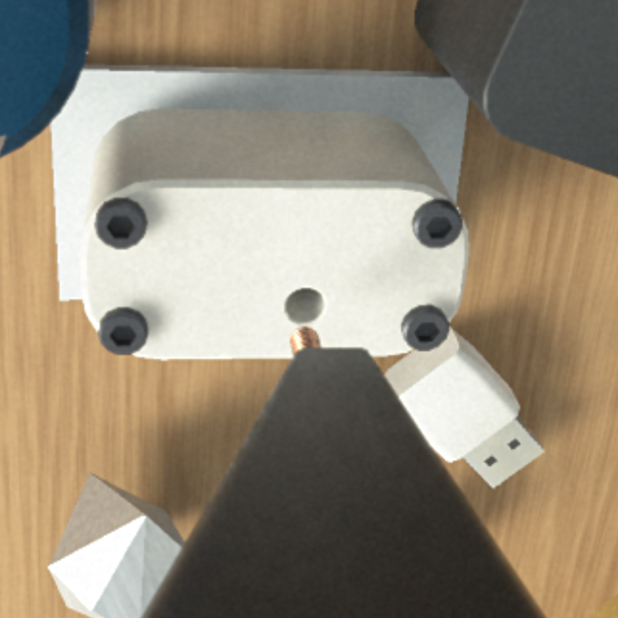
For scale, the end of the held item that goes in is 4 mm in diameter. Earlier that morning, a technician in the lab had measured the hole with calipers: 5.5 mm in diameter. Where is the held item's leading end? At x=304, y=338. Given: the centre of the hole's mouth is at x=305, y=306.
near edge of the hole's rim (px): x=301, y=289
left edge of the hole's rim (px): x=286, y=311
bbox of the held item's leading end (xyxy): [289, 325, 318, 351]
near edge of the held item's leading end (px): x=301, y=326
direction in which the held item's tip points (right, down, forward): [-0.12, -0.44, 0.89]
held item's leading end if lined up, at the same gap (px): x=311, y=331
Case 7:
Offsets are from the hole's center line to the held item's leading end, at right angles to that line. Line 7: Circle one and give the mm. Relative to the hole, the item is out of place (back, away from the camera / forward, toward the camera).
Back, away from the camera, 0.8 mm
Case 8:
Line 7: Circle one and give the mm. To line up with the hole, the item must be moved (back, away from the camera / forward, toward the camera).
Forward, toward the camera, 0.8 mm
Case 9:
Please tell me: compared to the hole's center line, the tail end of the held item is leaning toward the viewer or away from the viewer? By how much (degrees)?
Hard to tell from this view: probably between 18° toward and 14° away. I'd look again from closer, or from another side.
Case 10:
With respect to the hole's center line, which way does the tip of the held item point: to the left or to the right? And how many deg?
Unclear from this view: somewhere between 6° left and 24° right. A closer look or another angle would help.
